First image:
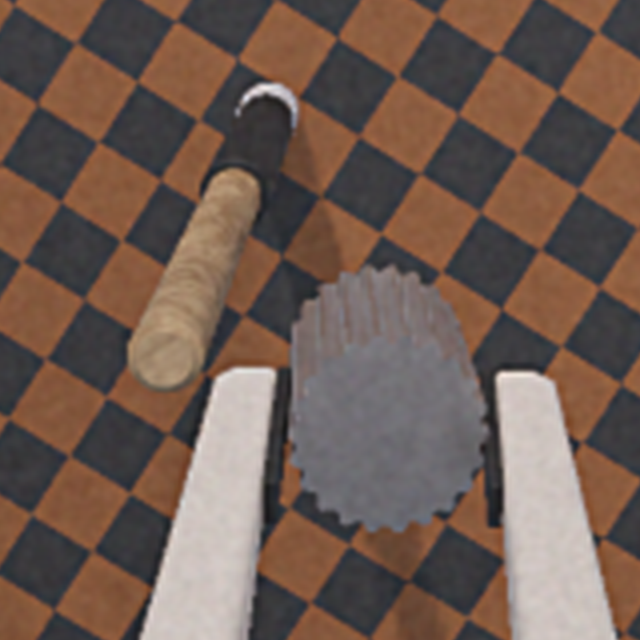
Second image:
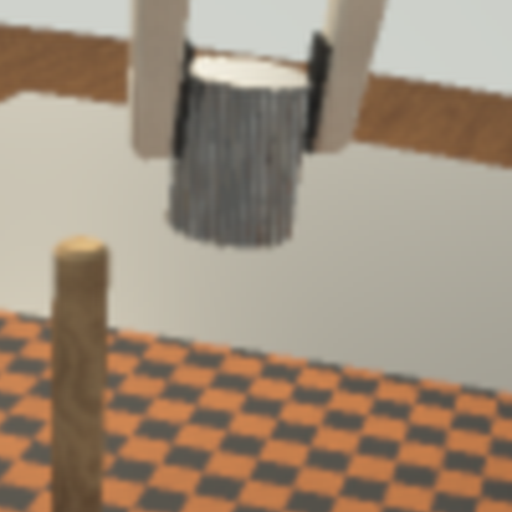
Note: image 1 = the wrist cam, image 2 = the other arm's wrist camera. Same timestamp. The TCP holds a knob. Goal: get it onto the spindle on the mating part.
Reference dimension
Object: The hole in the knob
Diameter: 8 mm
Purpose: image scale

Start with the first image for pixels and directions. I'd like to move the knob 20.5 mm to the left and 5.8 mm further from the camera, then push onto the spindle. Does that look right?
Not yet. Tilt the knob's rear end 3 degrees to the left, pivoting on its leading end. Then make that move, and slide it straight on.
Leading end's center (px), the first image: (376, 350)
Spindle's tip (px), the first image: (164, 359)
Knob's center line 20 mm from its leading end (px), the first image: (387, 425)
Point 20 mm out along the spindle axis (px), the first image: (131, 434)
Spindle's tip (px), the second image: (81, 243)
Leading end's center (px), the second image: (229, 227)
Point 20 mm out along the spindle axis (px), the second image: (83, 100)
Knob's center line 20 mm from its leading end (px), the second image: (245, 87)
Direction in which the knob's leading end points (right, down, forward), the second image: [-0.07, 0.91, 0.42]
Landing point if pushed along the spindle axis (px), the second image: (228, 231)
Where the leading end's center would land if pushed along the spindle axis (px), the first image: (376, 348)
